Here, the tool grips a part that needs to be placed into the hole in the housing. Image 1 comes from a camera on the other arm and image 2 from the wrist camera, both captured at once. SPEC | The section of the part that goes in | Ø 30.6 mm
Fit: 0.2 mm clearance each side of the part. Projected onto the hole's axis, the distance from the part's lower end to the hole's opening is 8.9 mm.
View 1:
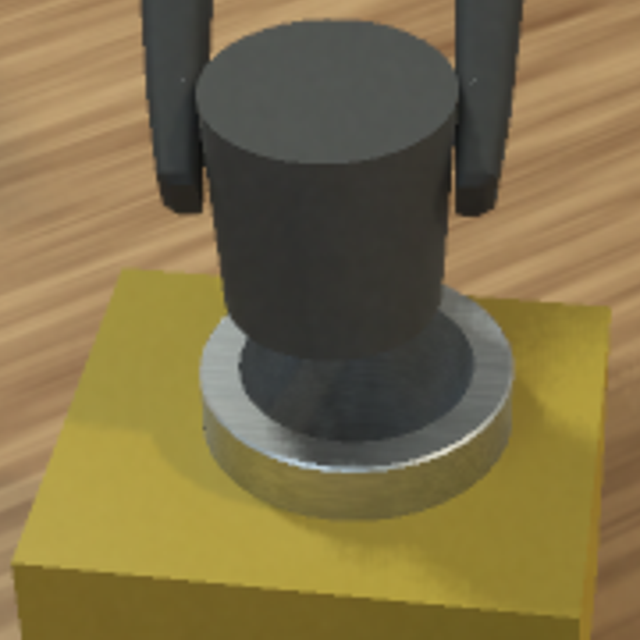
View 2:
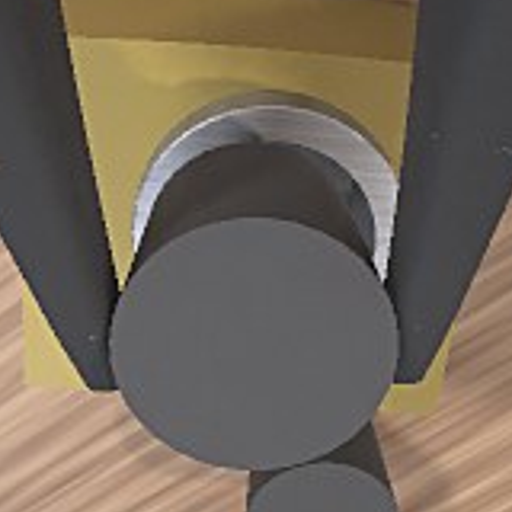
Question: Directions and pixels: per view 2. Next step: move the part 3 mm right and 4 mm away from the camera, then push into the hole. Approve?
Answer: Yes. It's already straight, so go ahead.
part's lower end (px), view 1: (333, 290)
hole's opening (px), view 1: (356, 362)
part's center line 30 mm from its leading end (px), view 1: (327, 100)
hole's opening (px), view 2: (271, 241)
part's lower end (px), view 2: (250, 240)
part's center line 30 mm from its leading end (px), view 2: (254, 344)
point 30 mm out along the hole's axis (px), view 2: (278, 338)
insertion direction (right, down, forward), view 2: [0.05, -0.58, 0.82]
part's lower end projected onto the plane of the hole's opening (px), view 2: (249, 216)
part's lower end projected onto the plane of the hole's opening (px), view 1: (334, 342)
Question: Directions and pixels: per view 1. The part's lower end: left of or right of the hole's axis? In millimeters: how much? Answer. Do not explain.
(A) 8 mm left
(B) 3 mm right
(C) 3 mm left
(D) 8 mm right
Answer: C
